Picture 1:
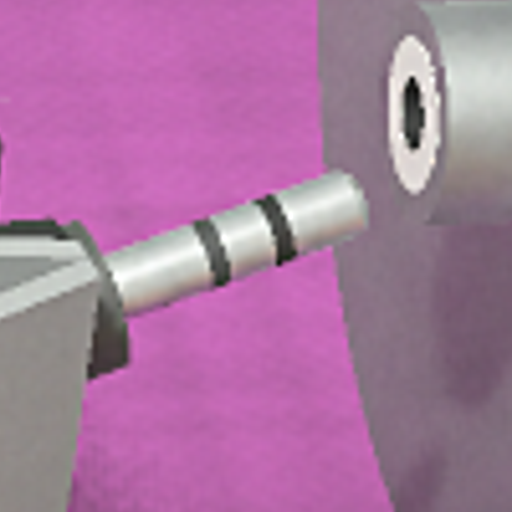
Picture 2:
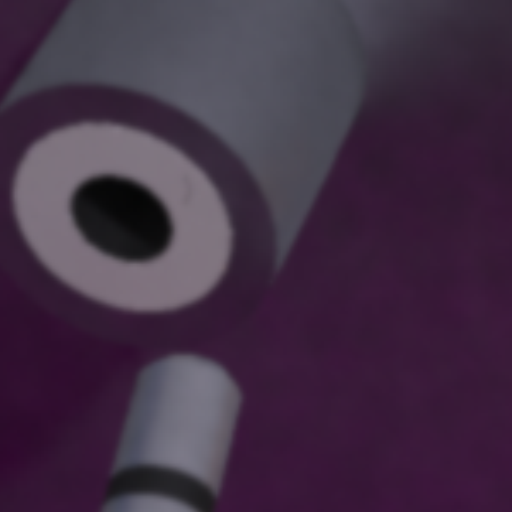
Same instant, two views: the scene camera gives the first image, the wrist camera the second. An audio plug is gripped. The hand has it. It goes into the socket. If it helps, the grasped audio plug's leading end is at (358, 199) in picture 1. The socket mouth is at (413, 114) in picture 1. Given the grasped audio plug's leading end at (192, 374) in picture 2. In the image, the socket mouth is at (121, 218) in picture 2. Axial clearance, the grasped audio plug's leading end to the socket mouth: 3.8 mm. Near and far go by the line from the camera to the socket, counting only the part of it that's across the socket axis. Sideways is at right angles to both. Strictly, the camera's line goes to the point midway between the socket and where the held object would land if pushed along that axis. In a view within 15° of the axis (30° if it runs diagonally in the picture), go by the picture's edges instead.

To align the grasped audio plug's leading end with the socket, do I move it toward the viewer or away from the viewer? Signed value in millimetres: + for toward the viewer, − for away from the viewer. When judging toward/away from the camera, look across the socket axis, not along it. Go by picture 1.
-2

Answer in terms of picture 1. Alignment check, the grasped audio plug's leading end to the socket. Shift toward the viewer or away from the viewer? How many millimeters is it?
Away, 2 mm

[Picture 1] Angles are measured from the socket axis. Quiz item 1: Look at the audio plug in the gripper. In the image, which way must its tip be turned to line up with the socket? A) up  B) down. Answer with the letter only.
B

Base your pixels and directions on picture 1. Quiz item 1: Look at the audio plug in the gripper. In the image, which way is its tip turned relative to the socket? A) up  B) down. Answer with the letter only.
A
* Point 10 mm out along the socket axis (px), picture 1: (223, 123)
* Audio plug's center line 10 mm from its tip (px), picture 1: (175, 266)
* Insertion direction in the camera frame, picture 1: [0.99, -0.06, 0.15]
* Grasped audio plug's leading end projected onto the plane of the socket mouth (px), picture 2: (232, 297)
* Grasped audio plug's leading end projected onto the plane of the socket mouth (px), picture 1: (429, 196)
